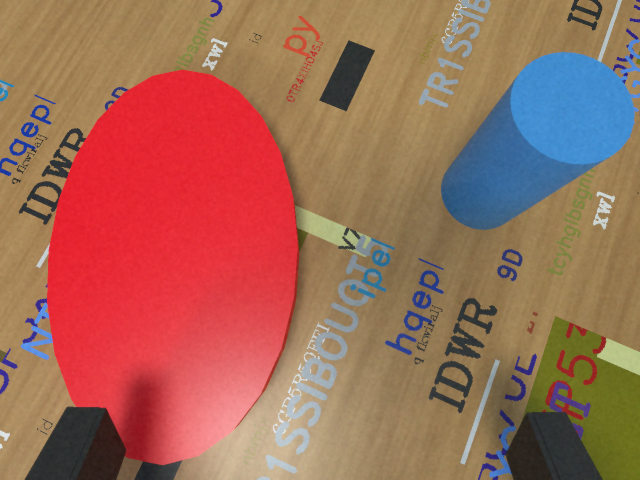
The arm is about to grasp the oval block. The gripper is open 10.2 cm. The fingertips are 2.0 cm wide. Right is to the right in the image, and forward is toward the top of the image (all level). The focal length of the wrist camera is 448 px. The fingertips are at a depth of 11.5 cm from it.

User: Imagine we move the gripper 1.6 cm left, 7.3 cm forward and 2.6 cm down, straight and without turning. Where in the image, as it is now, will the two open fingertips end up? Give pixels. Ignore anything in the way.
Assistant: (126, 193) and (418, 196)

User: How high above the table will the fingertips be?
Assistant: 0.8 cm

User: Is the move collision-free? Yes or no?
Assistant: No

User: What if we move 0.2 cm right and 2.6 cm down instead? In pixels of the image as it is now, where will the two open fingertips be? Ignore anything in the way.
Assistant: (159, 413) and (484, 417)

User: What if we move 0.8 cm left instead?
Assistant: (88, 429) and (485, 433)

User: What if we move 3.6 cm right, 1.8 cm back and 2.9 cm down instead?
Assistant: (266, 474) and (594, 477)

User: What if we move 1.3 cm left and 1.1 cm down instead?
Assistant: (88, 422) and (453, 426)

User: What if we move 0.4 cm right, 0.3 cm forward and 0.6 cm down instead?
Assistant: (141, 412) and (517, 416)
